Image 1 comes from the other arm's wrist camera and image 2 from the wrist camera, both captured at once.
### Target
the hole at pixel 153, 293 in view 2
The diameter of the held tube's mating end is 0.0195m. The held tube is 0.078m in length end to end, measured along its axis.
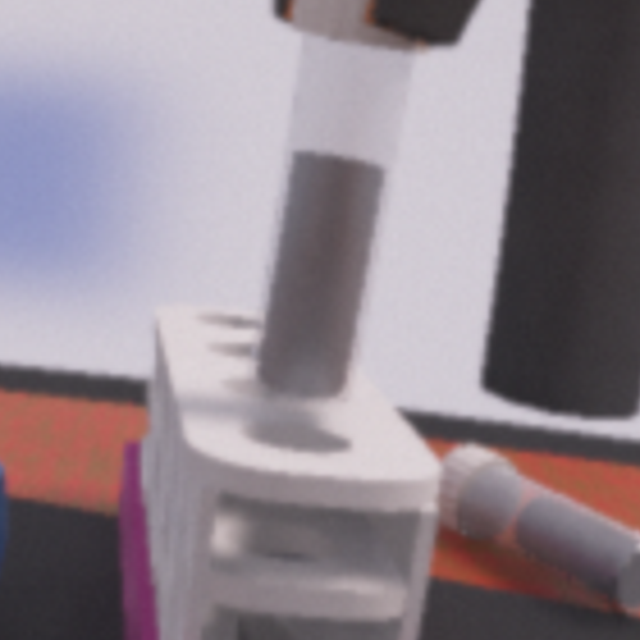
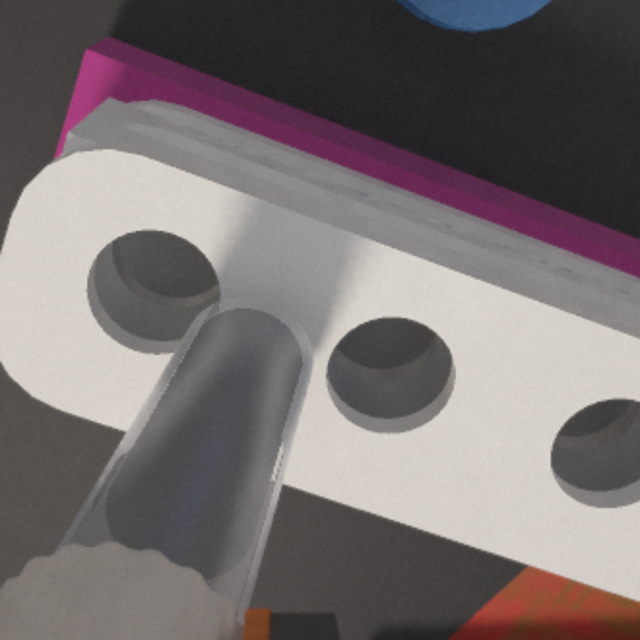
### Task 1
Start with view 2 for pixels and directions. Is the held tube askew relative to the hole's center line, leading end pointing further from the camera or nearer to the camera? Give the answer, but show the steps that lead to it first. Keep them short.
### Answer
Leading end at [249, 355]
50 mm back along its center line: [163, 558]
If it were straight, that would be at [212, 559]
The difference has a component of 13.5 px further from the camera
At about 8.21 px/mm, that's 13.5 / 8.21 = 1.6 mm
Its tail end leans asin(1.6 / 50) = 2° that way, so its leading end points nearer to the camera
Answer: nearer

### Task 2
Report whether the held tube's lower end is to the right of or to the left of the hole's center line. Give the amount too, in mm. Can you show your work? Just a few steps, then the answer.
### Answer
Leading end at [249, 355], hole at [153, 293]
Gap along the axis ≈ 5.1 mm
Pushed straight in, it lands at [251, 341]
Its miss has a component of 107.9 px to the right
Scale that way ≈ 6.62 px/mm
Offset = 107.9 / 6.62 = 16.3 mm
Answer: 16.3 mm right

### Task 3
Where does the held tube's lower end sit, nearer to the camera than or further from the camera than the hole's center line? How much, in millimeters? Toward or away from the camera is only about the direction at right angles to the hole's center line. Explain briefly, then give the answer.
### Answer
View 2: leading end at [249, 355], hole at [153, 293]
View 1: leading end at [298, 389], hole at [296, 437]
Let g be the gap along the axis, d the offset away from view 2's camera, and s the offset to the right in view 2
s ≈ 16.3 mm
In view 2 it looks 2.6 mm out along the axis: 0.39 g + 0.91 d - 0.12 s = 2.6
In view 1 it looks 8.8 mm out along the axis: 0.97 g + 0.05 d + 0.23 s = 8.8
Solving: g = 5.1 mm, d = 2.8 mm
Answer: 2.8 mm further

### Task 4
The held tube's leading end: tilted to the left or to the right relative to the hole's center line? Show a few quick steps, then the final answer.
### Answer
Leading end at [249, 355]
50 mm back along its center line: [163, 558]
If it were straight, that would be at [212, 559]
The difference has a component of 47.1 px to the left
At about 9.78 px/mm, that's 47.1 / 9.78 = 4.8 mm
Its tail end leans asin(4.8 / 50) = 6° that way, so its leading end points to the right
Answer: right
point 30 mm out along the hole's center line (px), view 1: [317, 267]
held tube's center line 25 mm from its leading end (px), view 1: [322, 258]
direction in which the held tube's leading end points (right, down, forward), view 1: [-0.13, 0.90, 0.41]
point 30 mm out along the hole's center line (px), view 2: [113, 381]
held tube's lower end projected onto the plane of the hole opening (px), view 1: [295, 416]

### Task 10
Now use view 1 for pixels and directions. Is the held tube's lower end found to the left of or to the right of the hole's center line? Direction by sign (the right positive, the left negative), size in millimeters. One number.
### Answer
-0.6
